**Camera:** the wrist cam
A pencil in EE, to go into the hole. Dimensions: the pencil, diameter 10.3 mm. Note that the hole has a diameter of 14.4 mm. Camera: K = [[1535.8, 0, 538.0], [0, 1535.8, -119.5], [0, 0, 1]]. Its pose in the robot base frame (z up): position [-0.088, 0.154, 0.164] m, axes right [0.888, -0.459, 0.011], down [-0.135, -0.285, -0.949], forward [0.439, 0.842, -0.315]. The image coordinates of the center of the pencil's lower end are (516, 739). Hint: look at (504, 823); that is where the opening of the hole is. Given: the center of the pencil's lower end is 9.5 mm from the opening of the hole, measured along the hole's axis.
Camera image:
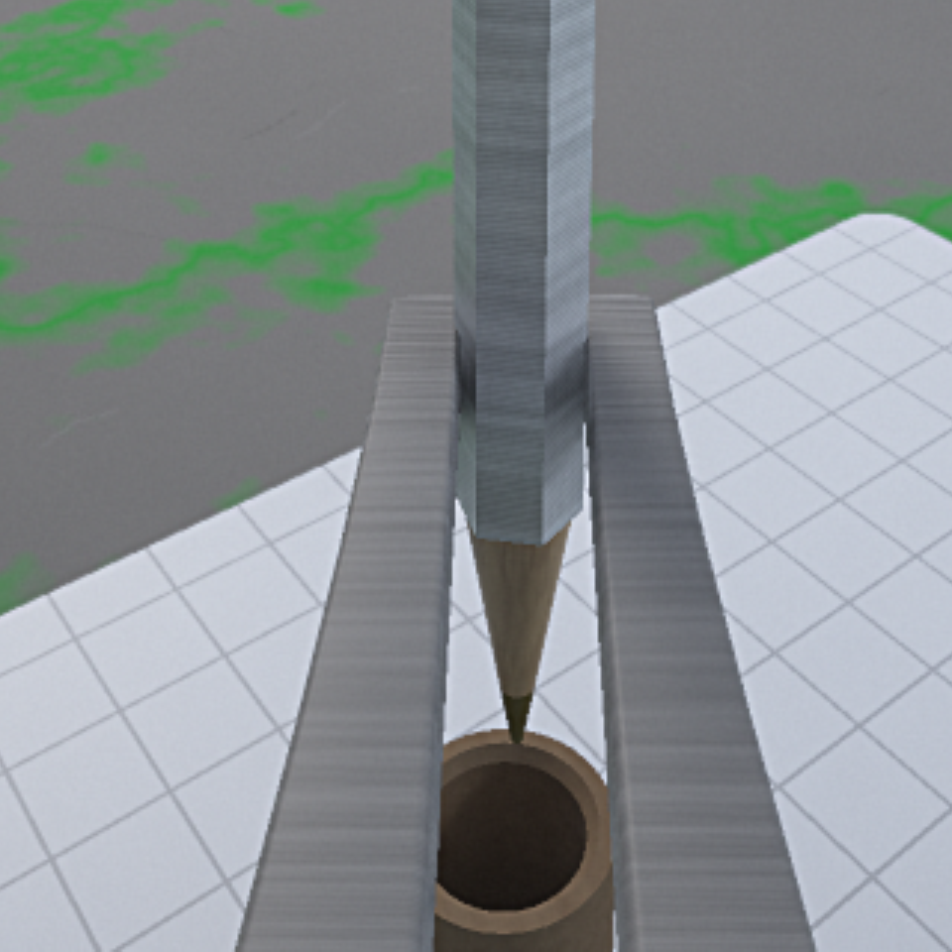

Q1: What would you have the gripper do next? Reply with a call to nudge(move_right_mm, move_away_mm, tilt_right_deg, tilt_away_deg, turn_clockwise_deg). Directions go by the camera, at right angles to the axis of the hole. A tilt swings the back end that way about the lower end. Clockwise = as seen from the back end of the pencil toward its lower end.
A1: nudge(-1.0, 0.0, 0, 0, 0)

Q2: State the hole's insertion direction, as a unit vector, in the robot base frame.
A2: [0.00, 0.00, -1.00]

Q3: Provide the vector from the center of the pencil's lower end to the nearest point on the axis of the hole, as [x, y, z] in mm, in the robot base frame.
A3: [-0.9, 0.4, 0.0]

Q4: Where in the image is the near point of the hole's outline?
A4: (503, 902)

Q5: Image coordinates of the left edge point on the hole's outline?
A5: (421, 824)

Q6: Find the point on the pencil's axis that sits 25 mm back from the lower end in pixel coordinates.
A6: (518, 494)

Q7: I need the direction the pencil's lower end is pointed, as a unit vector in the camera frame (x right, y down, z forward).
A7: [-0.01, 0.95, 0.31]

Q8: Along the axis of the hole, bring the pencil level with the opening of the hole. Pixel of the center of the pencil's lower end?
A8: (516, 823)

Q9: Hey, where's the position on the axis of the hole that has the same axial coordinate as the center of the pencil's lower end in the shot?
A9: (504, 739)

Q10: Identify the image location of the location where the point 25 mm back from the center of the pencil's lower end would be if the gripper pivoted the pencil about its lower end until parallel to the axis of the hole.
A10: (519, 496)

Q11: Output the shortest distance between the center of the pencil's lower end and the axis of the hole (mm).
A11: 1.0
